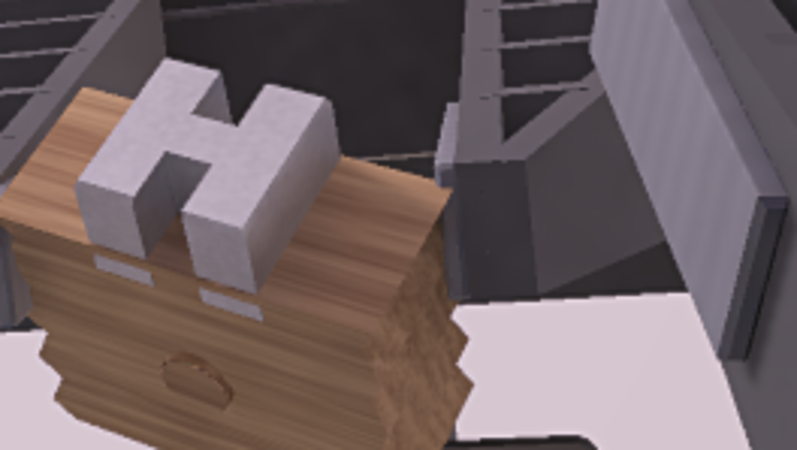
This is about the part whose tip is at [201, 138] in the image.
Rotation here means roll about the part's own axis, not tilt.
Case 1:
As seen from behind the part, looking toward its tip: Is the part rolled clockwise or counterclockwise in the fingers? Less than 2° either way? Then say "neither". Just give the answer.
counterclockwise
